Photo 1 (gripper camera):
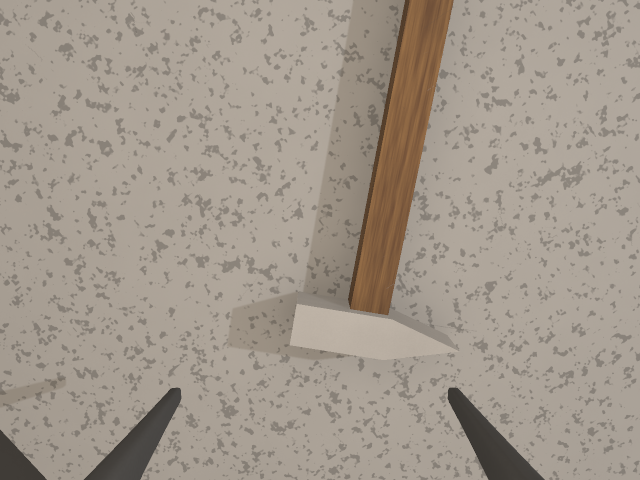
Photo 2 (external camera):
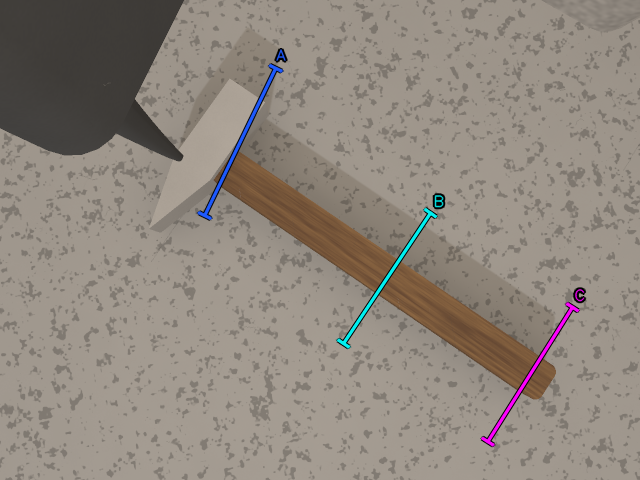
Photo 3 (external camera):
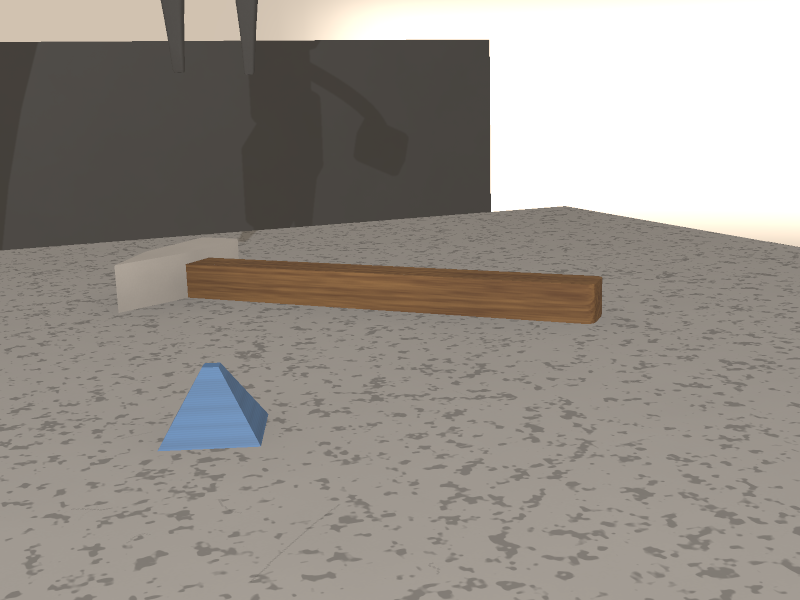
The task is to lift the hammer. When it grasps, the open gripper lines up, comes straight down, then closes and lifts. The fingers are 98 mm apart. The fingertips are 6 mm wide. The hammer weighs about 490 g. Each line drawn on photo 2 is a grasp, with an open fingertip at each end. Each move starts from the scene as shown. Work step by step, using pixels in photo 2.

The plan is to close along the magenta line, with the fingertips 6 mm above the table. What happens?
Open fingertips: (487, 441) and (572, 307)
Way in: clear.
The fingers overlap it by 13 mm from their tips.
Width at the pads: 22 mm
Once gripped, the pads press on it head-on.
Weight: about 490 g
Center of mass: (234, 166), 223 mm horizontally from the middle of where it's gripped
That's more twist than the pads can resist.
Answer: It swings in the fingers, since they grip too far from its center of mass.

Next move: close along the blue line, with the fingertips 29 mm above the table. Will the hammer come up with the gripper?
Open fingertips: (204, 215) and (275, 68)
Way in: clear.
Between the pads: nothing. They close 3 mm short of it.
Answer: No.
